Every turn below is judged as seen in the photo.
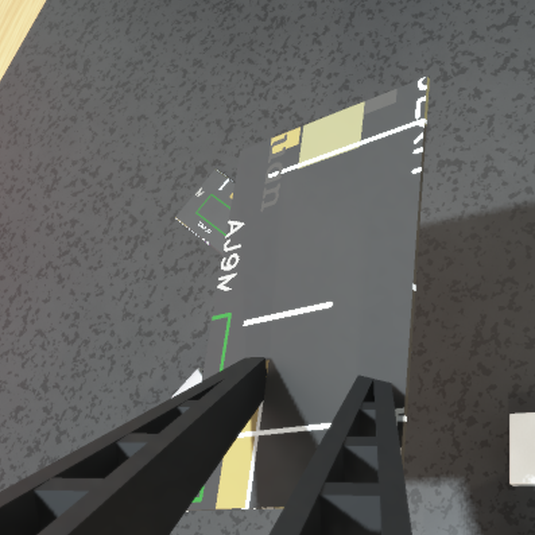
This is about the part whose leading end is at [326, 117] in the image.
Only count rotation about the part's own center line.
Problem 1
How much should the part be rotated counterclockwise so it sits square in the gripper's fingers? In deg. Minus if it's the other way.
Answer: -30

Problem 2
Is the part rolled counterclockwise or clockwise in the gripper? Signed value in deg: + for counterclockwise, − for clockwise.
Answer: 30
